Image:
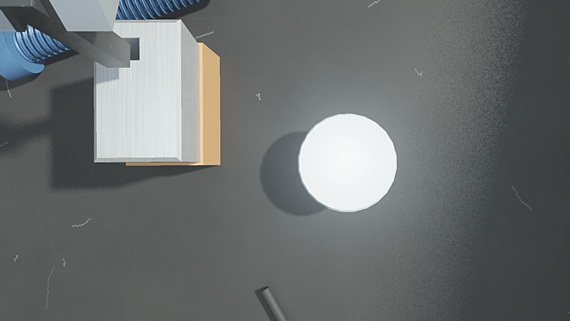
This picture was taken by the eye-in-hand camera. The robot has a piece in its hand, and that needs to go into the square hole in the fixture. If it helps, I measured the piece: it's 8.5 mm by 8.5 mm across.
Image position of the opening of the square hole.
(128, 48)
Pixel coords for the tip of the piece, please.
(118, 56)
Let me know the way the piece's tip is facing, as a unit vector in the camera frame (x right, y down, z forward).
[0.00, 0.01, 1.00]
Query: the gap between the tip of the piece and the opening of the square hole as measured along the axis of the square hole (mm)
11 mm
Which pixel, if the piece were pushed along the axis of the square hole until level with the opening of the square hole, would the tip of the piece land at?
(129, 63)
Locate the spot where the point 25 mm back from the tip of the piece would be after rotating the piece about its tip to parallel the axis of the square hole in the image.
(90, 37)
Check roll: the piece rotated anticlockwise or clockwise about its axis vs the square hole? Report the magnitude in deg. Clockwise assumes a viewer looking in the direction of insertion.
0 degrees
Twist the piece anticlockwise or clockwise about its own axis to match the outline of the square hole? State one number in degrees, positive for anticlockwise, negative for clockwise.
0
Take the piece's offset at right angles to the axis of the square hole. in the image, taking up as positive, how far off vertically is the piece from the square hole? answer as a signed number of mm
-6 mm
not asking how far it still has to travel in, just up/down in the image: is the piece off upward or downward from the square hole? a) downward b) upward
a
